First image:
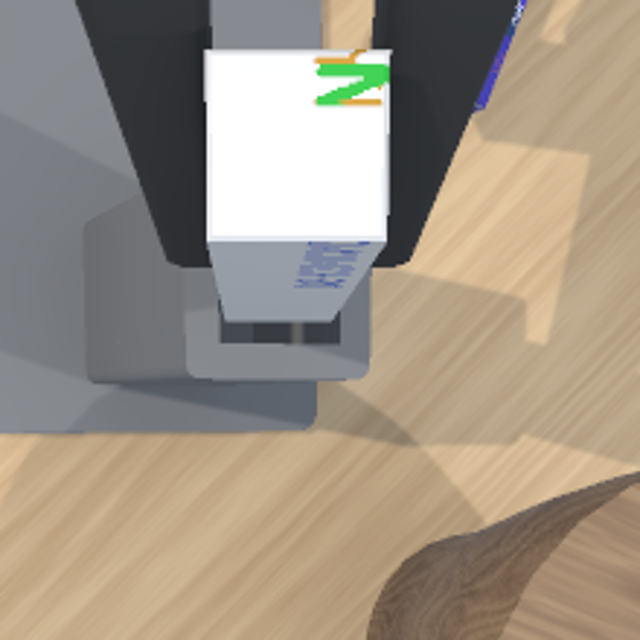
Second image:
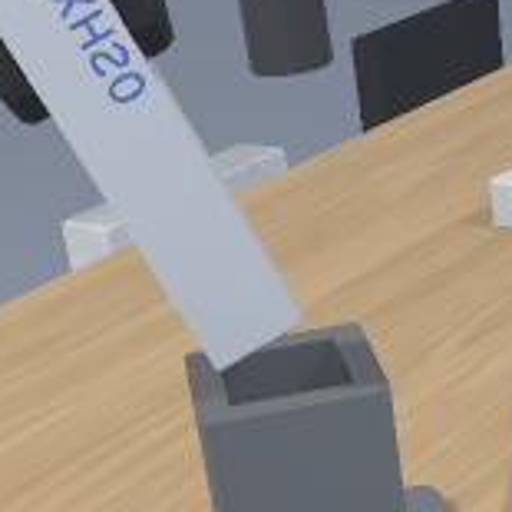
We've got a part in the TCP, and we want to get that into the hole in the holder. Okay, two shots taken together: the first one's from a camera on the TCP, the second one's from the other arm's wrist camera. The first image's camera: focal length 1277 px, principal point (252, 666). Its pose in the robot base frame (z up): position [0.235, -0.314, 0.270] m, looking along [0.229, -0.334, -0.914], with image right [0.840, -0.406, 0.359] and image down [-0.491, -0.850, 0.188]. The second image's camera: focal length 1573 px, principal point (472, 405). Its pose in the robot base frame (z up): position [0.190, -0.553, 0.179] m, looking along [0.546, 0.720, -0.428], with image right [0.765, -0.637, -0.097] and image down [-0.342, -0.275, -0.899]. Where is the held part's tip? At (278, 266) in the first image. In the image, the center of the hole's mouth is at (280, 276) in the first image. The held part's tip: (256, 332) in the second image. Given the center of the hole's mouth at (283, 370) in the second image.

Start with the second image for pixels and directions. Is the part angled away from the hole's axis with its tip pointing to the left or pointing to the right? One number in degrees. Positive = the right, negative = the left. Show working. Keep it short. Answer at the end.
Tip at (256, 332)
50 mm back along its center line: (98, 79)
If it were straight, that would be at (207, 42)
The difference has a component of 114.3 px to the left
At about 6.36 px/mm, that's 114.3 / 6.36 = 18.0 mm
Its back end leans asin(18.0 / 50) = 21° that way, so its tip points to the right
Answer: 21

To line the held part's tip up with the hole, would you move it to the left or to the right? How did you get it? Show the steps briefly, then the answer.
Tip at (256, 332), hole at (283, 370)
Gap along the axis ≈ 7.7 mm
Pushed straight in, it lands at (263, 373)
Its miss has a component of 20.4 px to the left
Scale that way ≈ 5.75 px/mm
Offset = 20.4 / 5.75 = 3.5 mm
Answer: right

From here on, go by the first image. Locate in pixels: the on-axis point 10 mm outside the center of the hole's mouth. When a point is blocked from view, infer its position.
(305, 270)

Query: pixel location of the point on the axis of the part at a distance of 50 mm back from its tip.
(287, 210)

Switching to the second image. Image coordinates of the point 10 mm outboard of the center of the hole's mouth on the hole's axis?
(274, 317)

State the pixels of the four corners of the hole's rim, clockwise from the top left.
(216, 359), (333, 337), (353, 382), (229, 406)

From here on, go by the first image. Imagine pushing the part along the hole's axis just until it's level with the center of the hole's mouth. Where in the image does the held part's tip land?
(260, 270)

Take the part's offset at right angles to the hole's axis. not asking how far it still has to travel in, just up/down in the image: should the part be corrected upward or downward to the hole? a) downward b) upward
a

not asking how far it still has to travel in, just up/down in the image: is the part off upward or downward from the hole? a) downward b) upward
b

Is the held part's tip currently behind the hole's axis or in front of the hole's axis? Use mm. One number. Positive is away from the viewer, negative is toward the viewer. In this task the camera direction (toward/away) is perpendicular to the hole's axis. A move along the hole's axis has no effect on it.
-3.2

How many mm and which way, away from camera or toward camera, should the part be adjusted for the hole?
3.2 mm away from the camera.
